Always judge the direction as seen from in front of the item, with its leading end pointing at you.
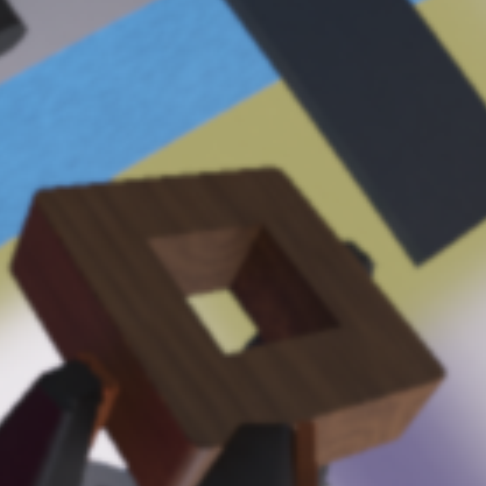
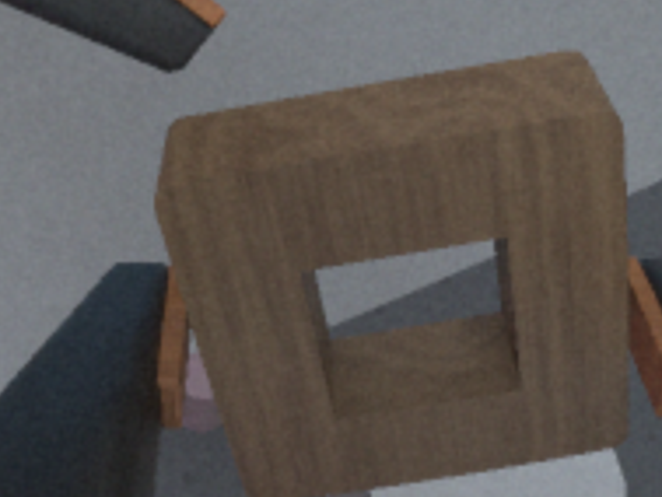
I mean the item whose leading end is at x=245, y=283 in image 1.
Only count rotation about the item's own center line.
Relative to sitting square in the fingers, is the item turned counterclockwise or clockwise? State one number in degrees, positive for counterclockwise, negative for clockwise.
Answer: -12
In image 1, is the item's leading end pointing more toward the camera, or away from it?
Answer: Toward
